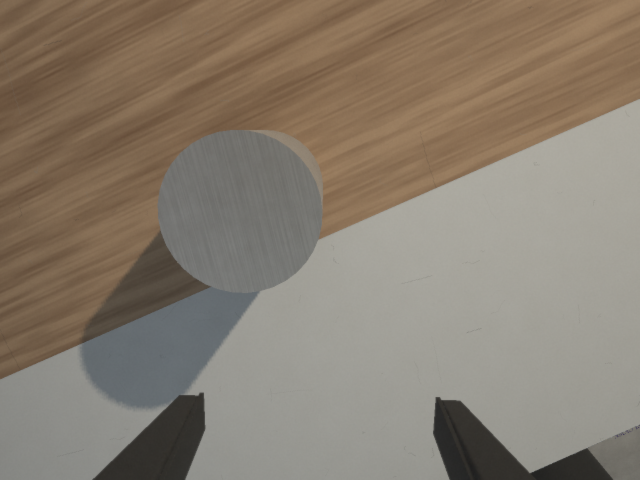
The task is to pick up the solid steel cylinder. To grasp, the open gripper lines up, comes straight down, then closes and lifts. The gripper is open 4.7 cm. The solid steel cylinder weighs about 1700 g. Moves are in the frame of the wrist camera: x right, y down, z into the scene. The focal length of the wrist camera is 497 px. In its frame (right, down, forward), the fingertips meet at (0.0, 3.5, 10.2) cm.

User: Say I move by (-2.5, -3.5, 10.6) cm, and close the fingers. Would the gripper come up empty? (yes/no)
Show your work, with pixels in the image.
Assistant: Open fingertips: (203, 240) and (316, 242)
Their height above the table: 5.3 cm
Way in: a finger hits the solid steel cylinder at (181, 247).
Answer: yes

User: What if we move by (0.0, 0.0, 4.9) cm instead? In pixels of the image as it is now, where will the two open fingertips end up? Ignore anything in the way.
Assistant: (242, 355) and (396, 358)

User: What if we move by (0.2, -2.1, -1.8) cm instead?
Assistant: (192, 325) and (472, 330)

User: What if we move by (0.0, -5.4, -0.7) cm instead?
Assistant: (196, 142) and (442, 146)

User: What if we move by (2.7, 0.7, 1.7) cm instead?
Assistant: (332, 415) and (530, 419)
